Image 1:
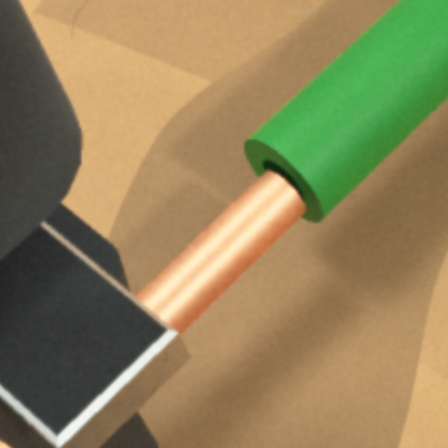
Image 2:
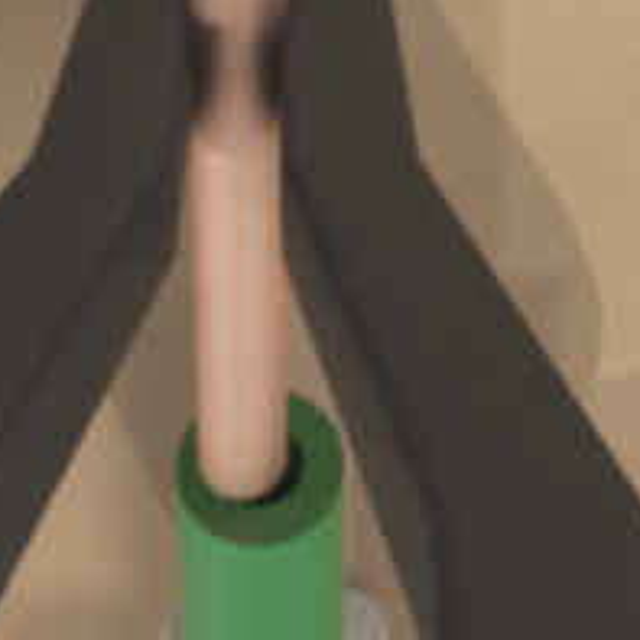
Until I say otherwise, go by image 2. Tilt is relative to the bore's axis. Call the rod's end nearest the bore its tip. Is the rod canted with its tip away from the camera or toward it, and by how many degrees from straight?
Tip toward the camera, 3°
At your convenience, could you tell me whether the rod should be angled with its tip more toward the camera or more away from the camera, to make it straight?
Away
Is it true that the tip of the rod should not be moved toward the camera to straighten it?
Yes
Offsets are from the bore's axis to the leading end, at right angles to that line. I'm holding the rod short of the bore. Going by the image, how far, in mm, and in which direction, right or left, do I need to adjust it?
2 mm, right
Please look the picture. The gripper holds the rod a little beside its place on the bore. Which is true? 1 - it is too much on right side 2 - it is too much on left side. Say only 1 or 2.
2
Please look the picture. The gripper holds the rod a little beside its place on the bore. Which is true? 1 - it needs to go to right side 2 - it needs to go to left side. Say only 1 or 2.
1
